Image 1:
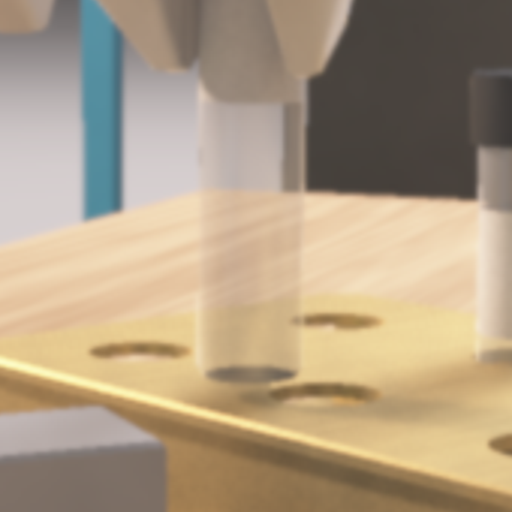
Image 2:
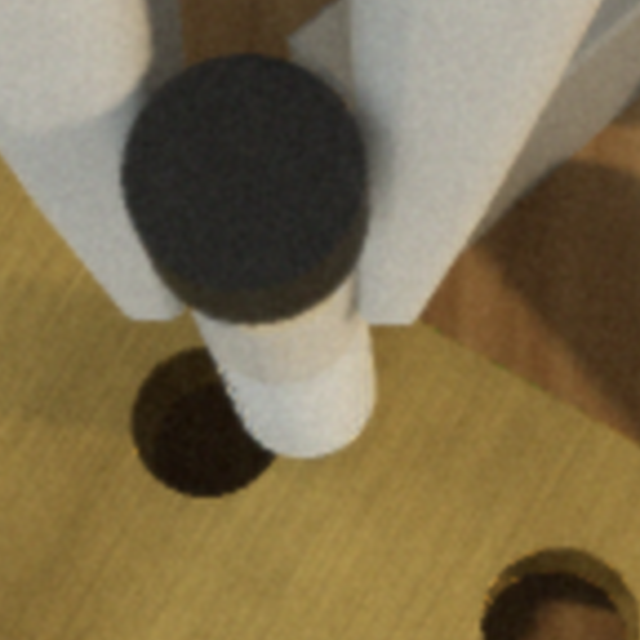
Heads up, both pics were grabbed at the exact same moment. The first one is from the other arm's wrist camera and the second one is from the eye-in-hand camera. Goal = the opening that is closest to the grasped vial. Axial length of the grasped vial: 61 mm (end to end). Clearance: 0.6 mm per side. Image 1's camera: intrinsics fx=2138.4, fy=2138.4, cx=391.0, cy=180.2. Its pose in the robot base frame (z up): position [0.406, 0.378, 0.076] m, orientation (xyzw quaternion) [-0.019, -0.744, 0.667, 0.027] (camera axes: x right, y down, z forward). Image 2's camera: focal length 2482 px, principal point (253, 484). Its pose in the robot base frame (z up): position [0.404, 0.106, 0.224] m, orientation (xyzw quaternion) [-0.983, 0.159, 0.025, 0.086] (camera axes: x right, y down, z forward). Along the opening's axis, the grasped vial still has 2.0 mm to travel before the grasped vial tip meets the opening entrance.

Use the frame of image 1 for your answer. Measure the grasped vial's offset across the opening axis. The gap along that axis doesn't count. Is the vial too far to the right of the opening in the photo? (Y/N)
N
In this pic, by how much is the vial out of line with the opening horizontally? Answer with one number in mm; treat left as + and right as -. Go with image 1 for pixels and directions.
+8.3 mm
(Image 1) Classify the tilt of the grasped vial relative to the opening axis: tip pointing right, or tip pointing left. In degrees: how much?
0.0°
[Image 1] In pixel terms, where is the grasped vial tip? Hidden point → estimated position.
(250, 374)
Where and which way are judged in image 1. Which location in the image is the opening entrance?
(325, 394)
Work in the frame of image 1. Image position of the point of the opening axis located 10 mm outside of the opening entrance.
(326, 304)
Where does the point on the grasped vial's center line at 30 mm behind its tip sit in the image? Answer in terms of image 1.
(252, 101)
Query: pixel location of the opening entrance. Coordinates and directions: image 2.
(207, 421)
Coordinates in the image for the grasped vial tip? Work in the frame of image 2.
(305, 389)
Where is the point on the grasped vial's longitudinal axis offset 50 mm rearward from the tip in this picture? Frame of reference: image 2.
(258, 225)
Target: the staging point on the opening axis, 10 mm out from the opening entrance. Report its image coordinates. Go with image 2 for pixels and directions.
(195, 397)
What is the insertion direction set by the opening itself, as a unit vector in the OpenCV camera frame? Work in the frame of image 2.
[0.08, 0.16, 0.98]
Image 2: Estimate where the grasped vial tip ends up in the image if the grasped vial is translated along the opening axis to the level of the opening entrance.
(306, 394)
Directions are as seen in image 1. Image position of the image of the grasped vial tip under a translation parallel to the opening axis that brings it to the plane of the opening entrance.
(249, 392)
